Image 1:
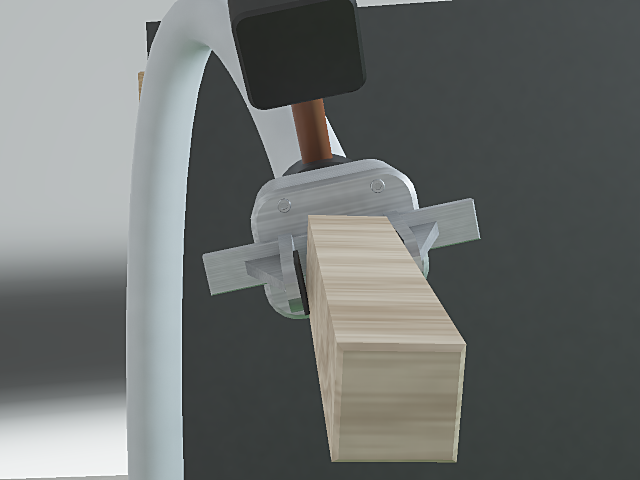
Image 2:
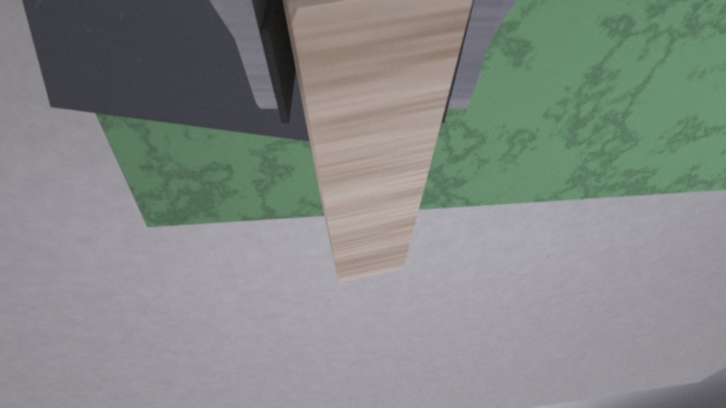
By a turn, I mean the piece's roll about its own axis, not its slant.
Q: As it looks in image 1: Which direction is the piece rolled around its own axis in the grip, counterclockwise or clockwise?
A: Clockwise
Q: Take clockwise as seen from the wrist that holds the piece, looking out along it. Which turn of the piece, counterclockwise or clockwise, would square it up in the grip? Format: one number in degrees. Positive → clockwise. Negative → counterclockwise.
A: 14
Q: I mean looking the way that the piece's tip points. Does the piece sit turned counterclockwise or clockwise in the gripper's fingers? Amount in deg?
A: Counterclockwise, 14 degrees
